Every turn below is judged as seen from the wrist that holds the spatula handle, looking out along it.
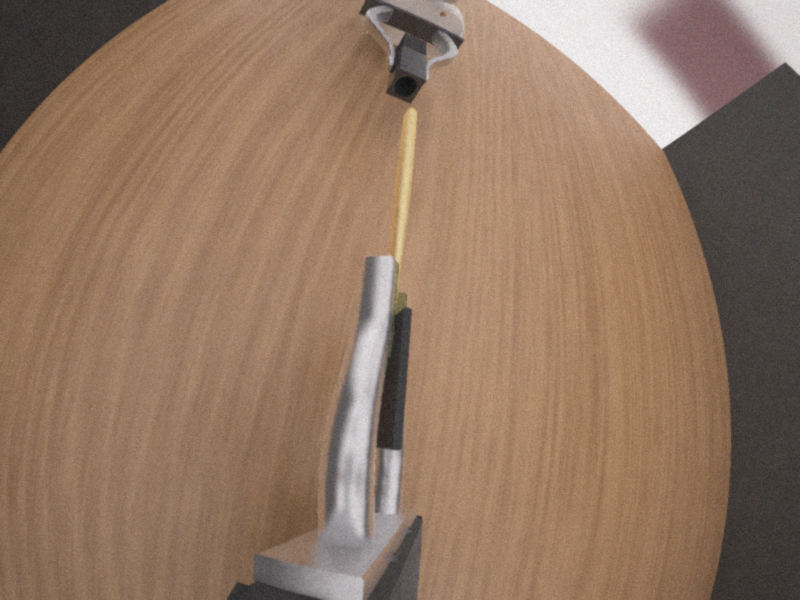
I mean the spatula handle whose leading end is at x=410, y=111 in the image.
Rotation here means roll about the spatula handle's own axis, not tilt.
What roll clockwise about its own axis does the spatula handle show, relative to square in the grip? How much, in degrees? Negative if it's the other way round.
30
